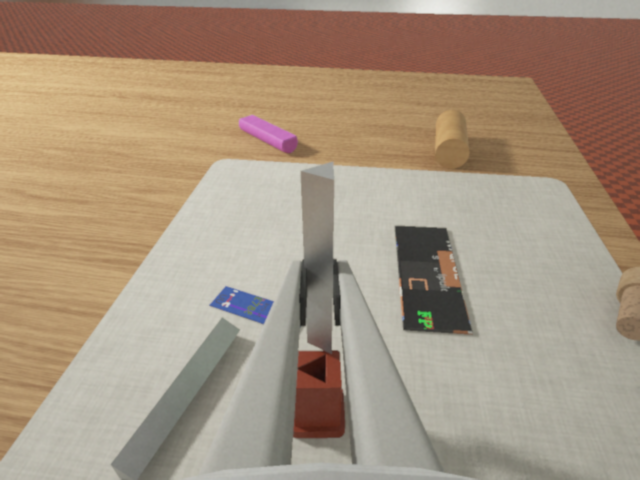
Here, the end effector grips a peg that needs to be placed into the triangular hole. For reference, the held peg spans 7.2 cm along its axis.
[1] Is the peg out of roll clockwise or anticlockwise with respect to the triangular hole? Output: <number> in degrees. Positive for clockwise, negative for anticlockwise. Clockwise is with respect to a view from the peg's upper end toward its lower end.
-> 0
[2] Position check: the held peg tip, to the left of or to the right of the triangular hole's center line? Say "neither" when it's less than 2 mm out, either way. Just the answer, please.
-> right
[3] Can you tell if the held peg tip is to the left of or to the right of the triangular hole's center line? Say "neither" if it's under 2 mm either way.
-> right
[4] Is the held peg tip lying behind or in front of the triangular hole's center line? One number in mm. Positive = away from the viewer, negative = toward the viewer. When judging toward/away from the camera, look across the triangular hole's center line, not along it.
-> 9.7
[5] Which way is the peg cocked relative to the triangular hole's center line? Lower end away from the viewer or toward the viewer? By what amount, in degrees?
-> toward, 1 degree
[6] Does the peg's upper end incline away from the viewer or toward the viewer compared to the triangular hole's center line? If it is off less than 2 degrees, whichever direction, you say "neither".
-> neither
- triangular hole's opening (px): (316, 368)
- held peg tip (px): (323, 342)
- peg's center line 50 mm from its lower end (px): (322, 236)
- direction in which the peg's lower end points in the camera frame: [0.01, 0.80, 0.60]
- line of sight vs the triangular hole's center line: 35 degrees
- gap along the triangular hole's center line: 2.2 mm
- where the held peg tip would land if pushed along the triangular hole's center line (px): (323, 346)
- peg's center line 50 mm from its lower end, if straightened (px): (323, 237)
